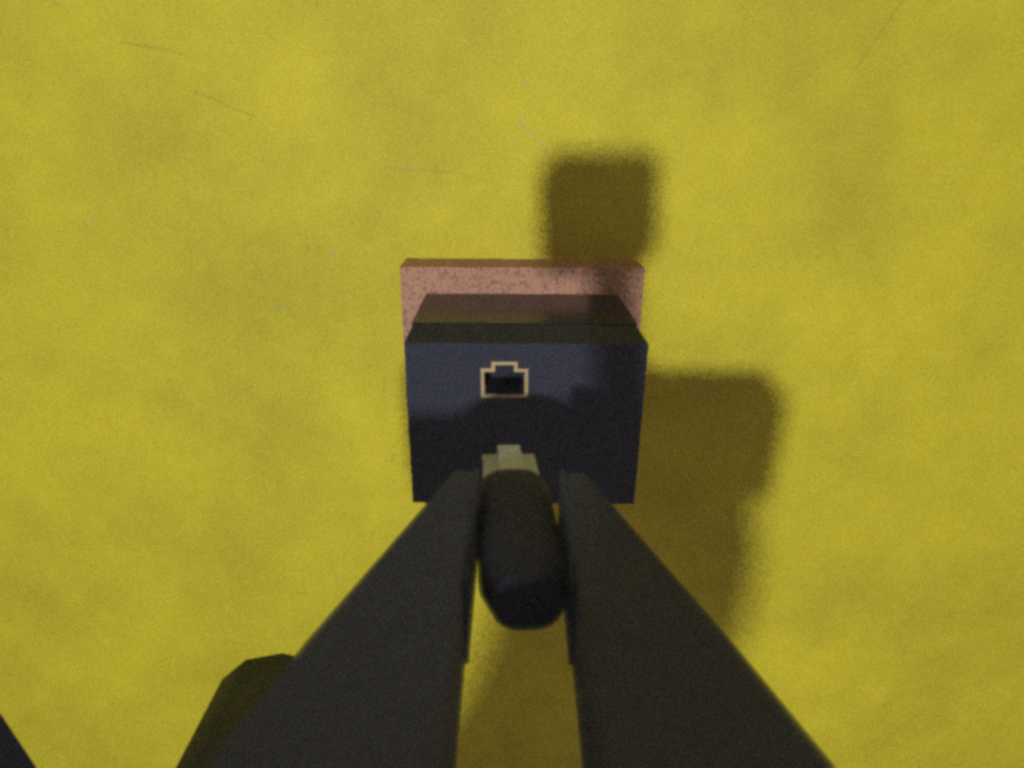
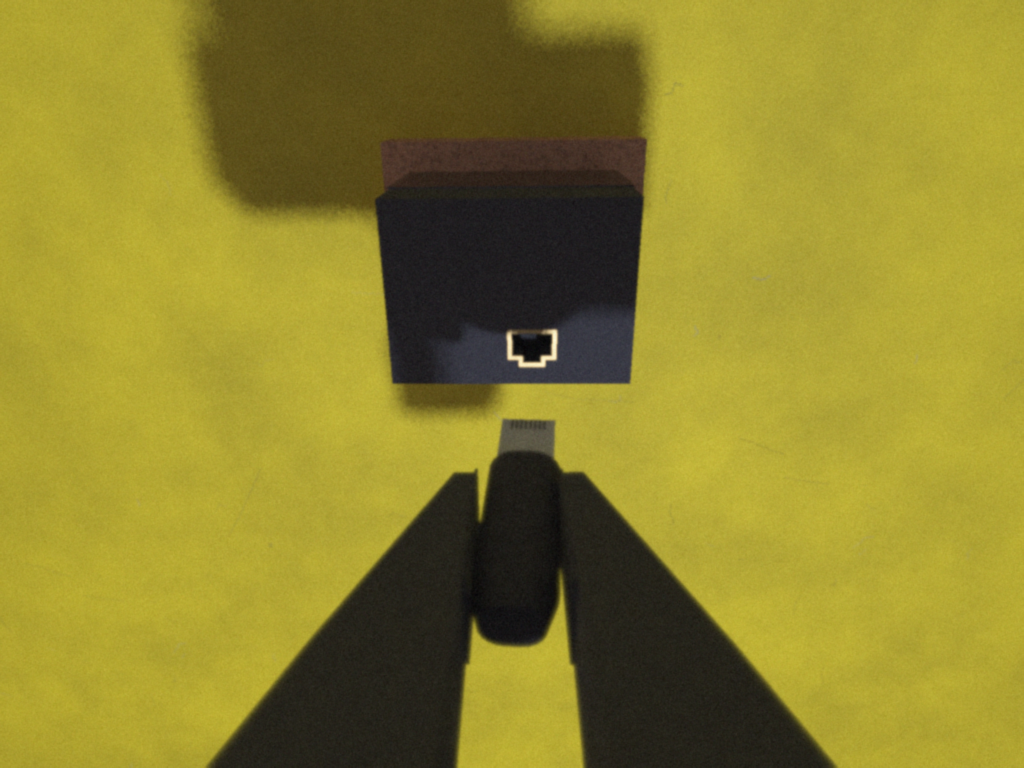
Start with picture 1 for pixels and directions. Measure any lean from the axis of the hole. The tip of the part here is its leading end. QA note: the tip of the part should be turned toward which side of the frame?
Right
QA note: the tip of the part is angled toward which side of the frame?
Left
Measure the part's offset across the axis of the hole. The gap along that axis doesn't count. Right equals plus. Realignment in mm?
-1.1 mm
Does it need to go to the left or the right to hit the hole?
left
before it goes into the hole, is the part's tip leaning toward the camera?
no
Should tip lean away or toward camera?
toward
